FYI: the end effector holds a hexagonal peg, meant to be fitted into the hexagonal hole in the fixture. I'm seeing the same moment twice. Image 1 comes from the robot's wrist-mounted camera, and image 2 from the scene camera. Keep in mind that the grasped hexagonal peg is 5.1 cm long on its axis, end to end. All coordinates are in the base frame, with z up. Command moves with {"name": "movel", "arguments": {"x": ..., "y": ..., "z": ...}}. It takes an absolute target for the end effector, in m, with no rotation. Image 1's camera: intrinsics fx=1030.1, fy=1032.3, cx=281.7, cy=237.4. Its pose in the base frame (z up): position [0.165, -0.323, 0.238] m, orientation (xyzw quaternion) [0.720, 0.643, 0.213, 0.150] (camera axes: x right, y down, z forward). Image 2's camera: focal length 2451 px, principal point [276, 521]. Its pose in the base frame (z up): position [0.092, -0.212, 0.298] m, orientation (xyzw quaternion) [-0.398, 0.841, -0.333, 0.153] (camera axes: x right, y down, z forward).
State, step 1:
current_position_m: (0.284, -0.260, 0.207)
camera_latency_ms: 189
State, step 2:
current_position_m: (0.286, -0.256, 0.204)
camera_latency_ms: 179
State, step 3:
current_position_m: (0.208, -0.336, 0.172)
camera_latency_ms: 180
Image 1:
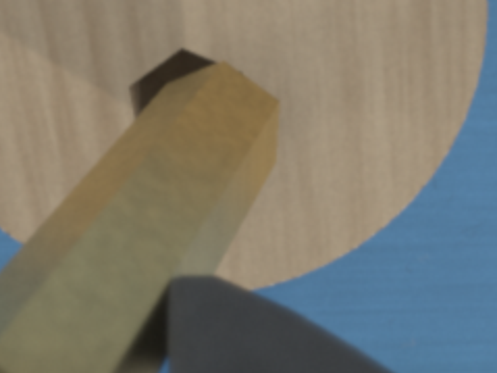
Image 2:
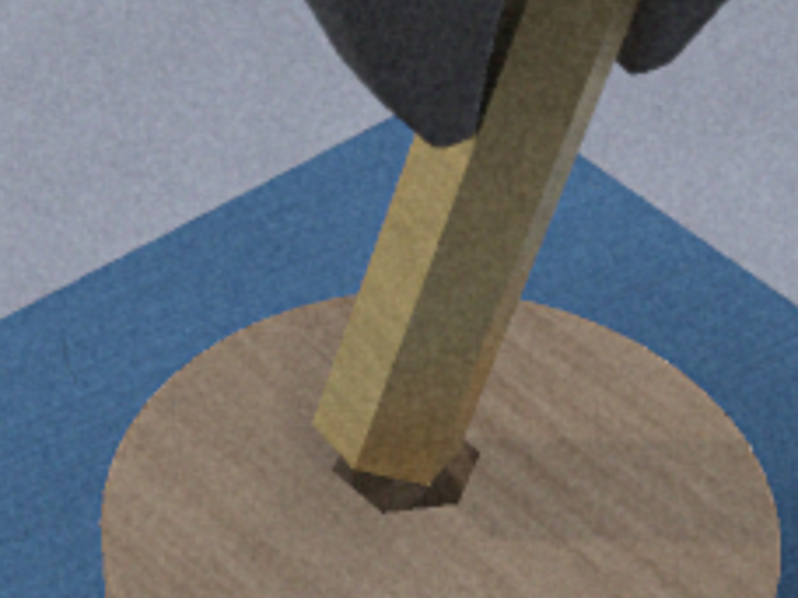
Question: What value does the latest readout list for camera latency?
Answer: 180 ms
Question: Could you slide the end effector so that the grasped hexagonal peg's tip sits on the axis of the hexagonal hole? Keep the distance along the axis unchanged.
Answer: {"name": "movel", "arguments": {"x": 0.208, "y": -0.339, "z": 0.172}}
